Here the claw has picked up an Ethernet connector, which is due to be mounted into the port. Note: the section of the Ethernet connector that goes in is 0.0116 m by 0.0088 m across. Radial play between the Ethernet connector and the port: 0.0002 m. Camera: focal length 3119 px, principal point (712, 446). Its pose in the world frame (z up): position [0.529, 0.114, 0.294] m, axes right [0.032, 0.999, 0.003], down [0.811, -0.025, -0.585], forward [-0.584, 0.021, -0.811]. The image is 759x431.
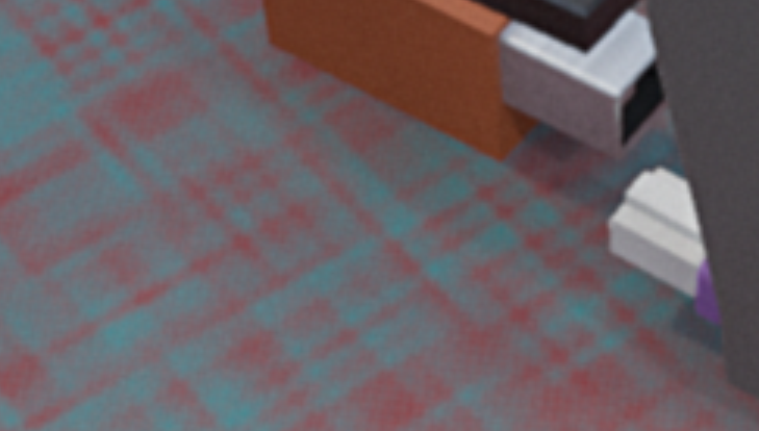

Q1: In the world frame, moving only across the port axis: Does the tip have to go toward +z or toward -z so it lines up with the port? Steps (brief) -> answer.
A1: Move toward the bottom of the picture ≈ -14.6 mm, along [0.66, -0.47, -0.58]
Move away from the viewer ≈ 4.5 mm, along [-0.48, 0.34, -0.81]
z: -14.6 × -0.58 + 4.5 × -0.81 = 4.8 mm
Answer: +z

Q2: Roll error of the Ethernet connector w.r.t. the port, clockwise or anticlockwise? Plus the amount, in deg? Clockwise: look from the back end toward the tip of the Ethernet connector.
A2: Clockwise, 3°

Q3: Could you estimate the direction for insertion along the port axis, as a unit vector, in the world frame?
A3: [-0.58, -0.82, 0.00]

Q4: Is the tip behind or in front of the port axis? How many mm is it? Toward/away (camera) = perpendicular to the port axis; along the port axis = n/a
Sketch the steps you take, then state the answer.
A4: Tip at (633, 208), port at (648, 97)
Gap along the axis ≈ 7.3 mm
Pushed straight in, it lands at (590, 186)
Its miss has a component of 12.6 px toward the viewer
Scale that way ≈ 2.79 px/mm
Offset = 12.6 / 2.79 = 4.5 mm
Answer: In front, 4.5 mm

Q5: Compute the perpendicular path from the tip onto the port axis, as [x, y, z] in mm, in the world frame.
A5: [-11.8, 8.4, 4.8]

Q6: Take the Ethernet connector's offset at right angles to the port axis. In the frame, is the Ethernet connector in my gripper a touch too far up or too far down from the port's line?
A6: down

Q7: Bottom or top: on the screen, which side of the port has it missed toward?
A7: bottom

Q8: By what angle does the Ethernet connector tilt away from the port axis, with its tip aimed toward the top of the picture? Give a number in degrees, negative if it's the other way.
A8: 2
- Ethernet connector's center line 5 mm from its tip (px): (663, 225)
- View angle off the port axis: 67°
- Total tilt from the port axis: 2°
